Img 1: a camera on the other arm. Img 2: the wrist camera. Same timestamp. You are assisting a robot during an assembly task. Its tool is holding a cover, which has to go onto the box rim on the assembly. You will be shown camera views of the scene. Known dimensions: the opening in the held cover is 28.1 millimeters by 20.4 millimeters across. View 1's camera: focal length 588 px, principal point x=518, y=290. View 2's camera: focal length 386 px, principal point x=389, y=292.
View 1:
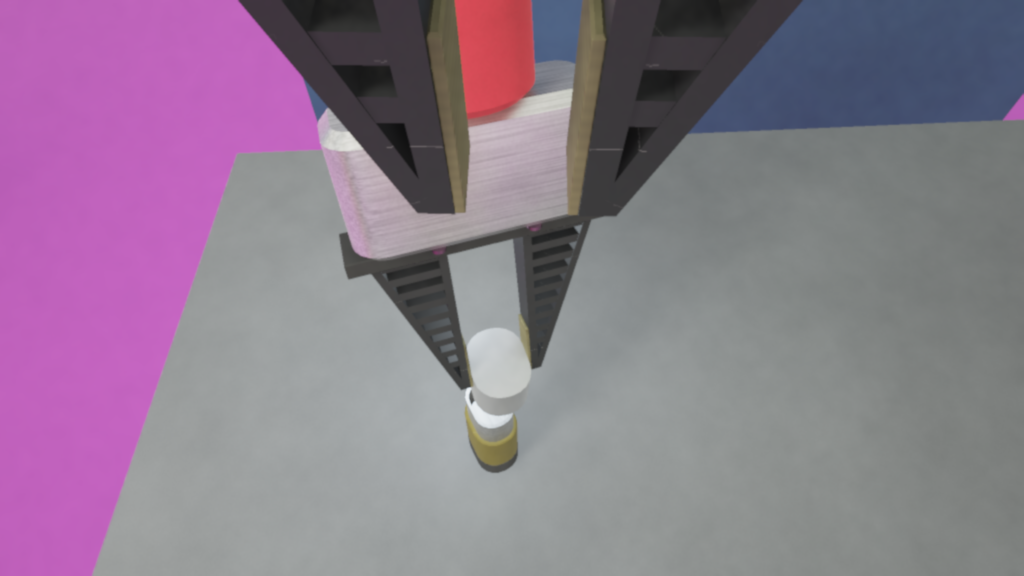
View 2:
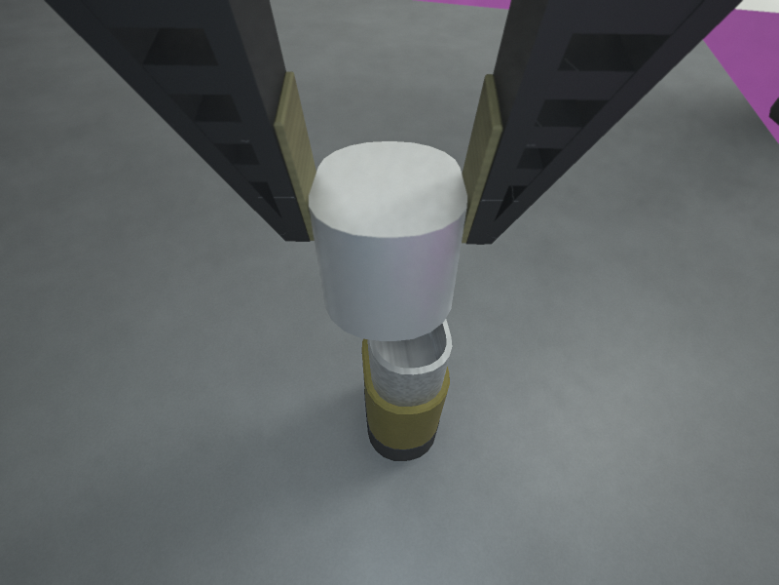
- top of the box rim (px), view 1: x=489, y=402
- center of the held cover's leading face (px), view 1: x=497, y=382
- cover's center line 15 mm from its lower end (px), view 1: x=498, y=368
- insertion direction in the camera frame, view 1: [0.00, 0.60, 0.80]
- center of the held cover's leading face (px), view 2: x=388, y=280
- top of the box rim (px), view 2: x=407, y=324
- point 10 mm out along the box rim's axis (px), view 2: x=410, y=298
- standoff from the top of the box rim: 16 mm
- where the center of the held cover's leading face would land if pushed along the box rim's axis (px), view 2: x=387, y=326
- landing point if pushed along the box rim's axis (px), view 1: x=498, y=398
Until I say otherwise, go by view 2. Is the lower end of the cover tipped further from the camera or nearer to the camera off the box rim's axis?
nearer
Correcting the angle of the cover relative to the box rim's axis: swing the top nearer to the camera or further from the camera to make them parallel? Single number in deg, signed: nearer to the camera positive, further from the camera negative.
+6.3
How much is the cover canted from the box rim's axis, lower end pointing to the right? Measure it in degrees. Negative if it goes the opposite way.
+1.3
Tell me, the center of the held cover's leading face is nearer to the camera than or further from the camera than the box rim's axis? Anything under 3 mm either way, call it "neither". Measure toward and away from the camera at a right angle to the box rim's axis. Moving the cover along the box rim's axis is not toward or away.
neither
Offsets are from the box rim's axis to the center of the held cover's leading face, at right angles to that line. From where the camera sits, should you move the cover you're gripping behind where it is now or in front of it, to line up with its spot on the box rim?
Behind
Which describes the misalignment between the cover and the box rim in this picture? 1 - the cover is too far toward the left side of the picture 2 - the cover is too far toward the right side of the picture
1
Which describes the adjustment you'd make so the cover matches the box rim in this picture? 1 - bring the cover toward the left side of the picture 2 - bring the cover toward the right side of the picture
2
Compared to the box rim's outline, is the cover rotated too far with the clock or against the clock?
with
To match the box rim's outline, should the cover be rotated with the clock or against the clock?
against
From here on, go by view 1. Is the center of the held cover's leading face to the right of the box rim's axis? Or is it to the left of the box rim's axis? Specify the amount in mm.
5 mm right
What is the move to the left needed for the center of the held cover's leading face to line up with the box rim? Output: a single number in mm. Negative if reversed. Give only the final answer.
+5
